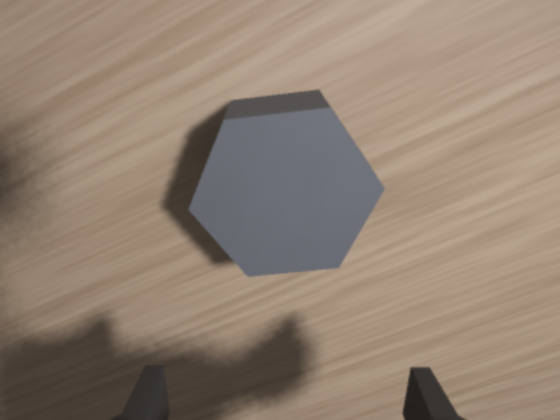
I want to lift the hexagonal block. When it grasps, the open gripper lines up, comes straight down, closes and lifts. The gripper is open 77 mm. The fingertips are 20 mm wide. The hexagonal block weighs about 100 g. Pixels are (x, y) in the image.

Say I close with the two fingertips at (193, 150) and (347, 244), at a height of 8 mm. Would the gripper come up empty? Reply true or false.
false
